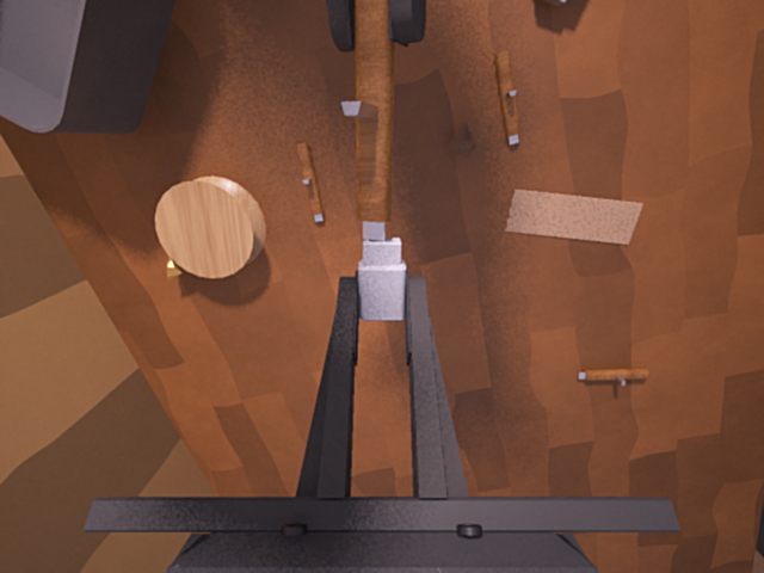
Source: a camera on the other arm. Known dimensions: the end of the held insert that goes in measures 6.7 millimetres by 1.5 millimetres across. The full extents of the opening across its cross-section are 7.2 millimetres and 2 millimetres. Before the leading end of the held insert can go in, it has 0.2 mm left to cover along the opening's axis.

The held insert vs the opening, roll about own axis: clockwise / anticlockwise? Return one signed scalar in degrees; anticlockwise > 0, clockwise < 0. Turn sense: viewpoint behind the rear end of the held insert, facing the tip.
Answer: -22
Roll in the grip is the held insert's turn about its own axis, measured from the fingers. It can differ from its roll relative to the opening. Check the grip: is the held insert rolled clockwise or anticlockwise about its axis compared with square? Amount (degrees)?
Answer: 0°
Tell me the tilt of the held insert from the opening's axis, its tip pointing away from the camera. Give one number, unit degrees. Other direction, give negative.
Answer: -4
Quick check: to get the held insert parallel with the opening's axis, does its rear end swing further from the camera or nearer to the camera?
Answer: nearer
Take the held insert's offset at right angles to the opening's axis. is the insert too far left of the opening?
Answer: yes
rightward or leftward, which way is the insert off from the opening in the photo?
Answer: leftward
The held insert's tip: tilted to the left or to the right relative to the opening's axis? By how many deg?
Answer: left, 1°
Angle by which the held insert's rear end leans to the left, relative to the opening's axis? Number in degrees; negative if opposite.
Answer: -1
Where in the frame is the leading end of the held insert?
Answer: (373, 239)
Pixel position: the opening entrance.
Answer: (382, 240)
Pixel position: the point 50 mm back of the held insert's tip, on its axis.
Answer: (375, 29)
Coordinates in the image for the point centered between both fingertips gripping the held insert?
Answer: (379, 46)
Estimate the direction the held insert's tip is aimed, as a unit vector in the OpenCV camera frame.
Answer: [-0.01, 0.94, 0.34]
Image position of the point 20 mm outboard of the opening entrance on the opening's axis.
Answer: (382, 165)
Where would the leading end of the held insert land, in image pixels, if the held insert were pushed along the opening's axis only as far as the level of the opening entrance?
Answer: (373, 240)
